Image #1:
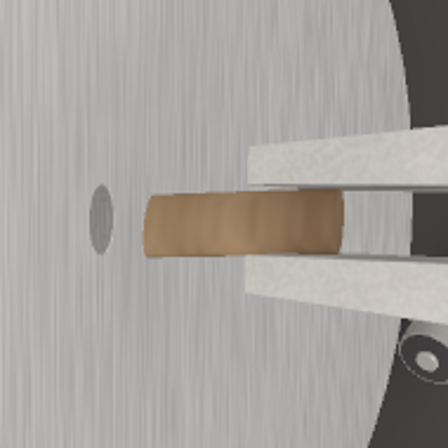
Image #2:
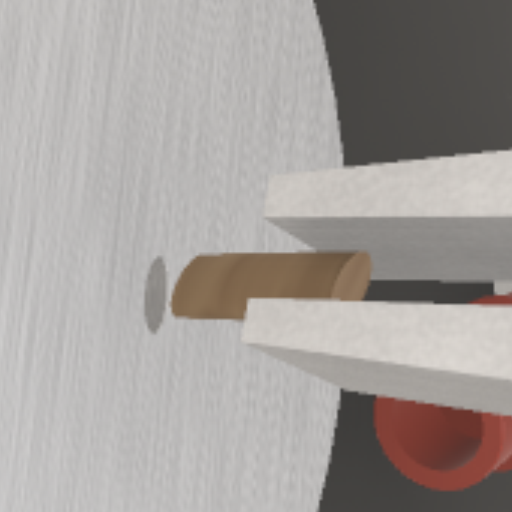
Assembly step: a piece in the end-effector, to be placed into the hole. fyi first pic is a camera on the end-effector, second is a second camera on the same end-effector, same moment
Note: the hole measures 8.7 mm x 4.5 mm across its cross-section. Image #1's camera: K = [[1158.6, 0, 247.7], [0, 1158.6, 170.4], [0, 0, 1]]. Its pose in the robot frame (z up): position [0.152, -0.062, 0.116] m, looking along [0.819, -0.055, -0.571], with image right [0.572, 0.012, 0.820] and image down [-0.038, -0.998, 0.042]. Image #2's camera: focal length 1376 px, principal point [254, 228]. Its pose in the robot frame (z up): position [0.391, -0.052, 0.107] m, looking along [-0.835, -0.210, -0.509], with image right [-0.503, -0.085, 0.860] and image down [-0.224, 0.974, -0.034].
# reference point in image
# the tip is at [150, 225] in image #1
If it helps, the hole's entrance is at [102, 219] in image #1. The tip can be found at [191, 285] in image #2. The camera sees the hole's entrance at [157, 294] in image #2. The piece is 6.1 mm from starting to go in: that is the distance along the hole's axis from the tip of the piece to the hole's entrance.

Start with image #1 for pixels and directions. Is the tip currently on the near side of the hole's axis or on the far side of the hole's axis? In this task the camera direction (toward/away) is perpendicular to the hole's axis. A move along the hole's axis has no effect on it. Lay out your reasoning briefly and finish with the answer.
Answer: Image #1: tip at [150, 225], hole at [102, 219]
Image #2: tip at [191, 285], hole at [157, 294]
Let g be the gap along the axis, d the offset away from image #1's camera, and s the offset downward in image #1
s ≈ 0.2 mm
In image #1 it looks 6.1 mm out along the axis: 0.75 g + 0.67 d = 6.1
In image #2 it looks 3.8 mm out along the axis: 0.82 g - 0.54 d + 0.18 s = 3.8
Solving: g = 6.1 mm, d = 2.3 mm
Answer: far side

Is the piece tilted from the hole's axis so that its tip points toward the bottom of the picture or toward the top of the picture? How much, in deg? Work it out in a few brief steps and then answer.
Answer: Tip at [150, 225]
20 mm back along its center line: [303, 221]
If it were straight, that would be at [283, 237]
The difference has a component of 18.1 px toward the top of the picture
At about 8.48 px/mm, that's 18.1 / 8.48 = 2.1 mm
Its tail end leans asin(2.1 / 20) = 6° that way, so its tip points toward the bottom of the picture
Answer: down, 6 deg

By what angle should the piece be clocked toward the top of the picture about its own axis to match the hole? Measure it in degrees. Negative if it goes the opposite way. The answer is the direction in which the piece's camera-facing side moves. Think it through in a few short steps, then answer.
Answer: Across its tip, its midline runs from [146, 256] to [154, 195]
Matched to the hole, that would run from [152, 258] to [148, 193]
So it's rolled about 26° toward the top of the picture
Answer: -26

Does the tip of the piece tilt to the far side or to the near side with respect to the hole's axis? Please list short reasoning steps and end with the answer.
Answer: If it were straight, the piece would be seen about 51° from end-on
It's seen about 66° from end-on
Its tail end leans 66 - 51 = 15° to the far side, so its tip points to the near side
Answer: near side

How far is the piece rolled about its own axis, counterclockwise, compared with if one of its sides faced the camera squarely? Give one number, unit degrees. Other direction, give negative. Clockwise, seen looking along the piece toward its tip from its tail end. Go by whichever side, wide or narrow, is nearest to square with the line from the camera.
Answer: -22

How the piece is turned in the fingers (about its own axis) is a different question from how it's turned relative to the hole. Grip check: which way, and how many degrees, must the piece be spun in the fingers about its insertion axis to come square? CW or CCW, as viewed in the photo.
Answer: CCW 21°

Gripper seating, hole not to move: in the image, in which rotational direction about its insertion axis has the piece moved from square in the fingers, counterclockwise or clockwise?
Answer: Clockwise
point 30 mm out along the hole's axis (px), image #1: [302, 237]
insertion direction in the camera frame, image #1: [-0.82, -0.04, 0.57]
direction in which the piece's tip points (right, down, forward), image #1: [-0.95, 0.04, 0.32]
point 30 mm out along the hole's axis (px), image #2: [394, 292]
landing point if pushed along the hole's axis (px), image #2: [146, 286]
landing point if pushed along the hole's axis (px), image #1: [114, 222]

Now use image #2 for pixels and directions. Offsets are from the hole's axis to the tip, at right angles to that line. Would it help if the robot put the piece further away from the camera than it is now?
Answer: Yes

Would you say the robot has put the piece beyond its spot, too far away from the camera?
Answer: No
